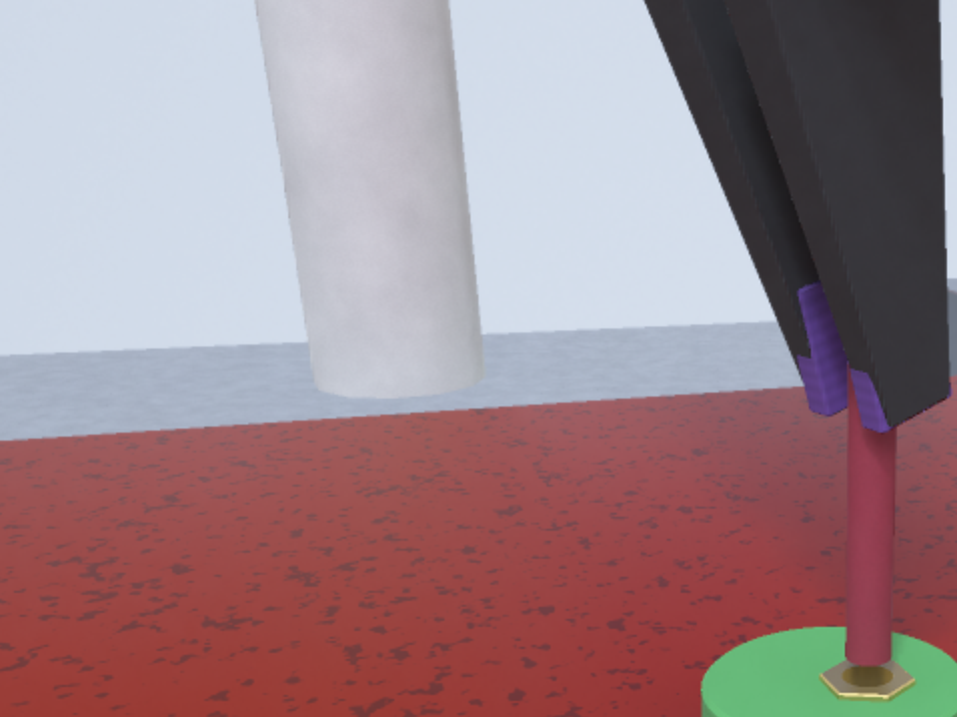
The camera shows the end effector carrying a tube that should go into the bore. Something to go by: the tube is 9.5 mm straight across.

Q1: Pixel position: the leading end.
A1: (868, 656)

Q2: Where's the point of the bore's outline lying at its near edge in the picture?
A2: (867, 687)

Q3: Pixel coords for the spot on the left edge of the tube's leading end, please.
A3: (845, 656)

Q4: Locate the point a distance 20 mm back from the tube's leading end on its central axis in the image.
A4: (869, 564)

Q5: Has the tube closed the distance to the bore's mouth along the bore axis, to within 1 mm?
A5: No

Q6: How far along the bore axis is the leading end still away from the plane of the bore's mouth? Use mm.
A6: 4.4 mm

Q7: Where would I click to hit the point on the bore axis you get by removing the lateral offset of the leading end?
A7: (867, 656)

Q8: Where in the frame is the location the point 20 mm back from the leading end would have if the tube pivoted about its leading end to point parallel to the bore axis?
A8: (869, 564)

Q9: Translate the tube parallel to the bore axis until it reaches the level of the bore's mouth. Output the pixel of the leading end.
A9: (868, 675)
